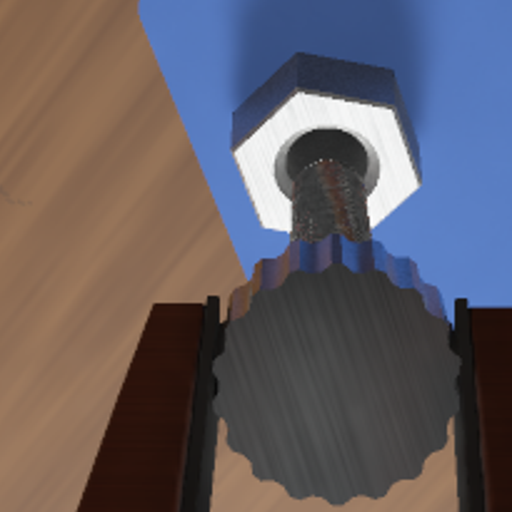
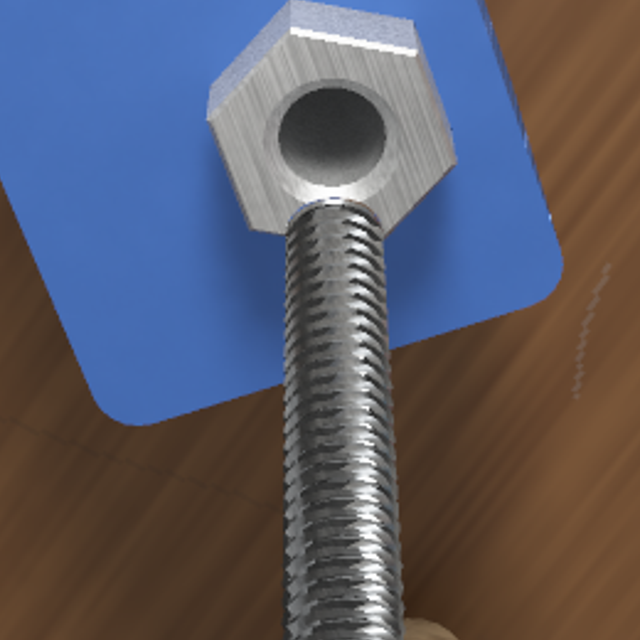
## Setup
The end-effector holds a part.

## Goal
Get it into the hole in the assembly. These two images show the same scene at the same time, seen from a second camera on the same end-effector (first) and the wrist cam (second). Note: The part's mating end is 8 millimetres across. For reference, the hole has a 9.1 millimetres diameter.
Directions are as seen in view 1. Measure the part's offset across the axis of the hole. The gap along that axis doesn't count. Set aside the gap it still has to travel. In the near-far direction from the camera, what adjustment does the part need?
Move it farther from the camera.

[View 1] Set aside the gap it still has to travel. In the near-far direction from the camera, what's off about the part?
It's too near the camera.

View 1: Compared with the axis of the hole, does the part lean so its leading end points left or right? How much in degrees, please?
Left, 0.5°

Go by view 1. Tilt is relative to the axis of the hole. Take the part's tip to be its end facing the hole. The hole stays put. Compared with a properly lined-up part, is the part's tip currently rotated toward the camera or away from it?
The tip is rotated 19.2° away from the camera.

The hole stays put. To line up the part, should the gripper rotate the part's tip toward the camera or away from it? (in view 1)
Rotate the tip 19.2° toward the camera.

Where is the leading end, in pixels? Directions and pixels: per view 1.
[328, 194]

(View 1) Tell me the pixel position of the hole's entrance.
[327, 169]

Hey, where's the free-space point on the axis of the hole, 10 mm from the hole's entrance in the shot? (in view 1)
[327, 223]

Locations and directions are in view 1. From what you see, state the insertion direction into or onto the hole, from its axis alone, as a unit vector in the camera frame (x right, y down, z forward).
[-0.01, -0.43, 0.90]

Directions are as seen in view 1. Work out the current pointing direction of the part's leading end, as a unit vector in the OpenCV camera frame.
[-0.02, -0.11, 0.99]

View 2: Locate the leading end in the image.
[334, 230]

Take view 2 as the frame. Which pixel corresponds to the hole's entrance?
[332, 143]

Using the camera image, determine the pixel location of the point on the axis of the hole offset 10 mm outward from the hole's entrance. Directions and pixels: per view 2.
[334, 193]

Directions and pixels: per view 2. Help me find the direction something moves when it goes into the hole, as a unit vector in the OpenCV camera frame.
[-0.02, -0.28, 0.96]

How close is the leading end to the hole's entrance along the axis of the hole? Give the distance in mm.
9.6 mm

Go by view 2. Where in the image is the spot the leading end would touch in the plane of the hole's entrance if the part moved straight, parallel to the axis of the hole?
[332, 180]

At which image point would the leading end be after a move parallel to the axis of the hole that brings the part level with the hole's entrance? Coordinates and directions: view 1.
[327, 143]
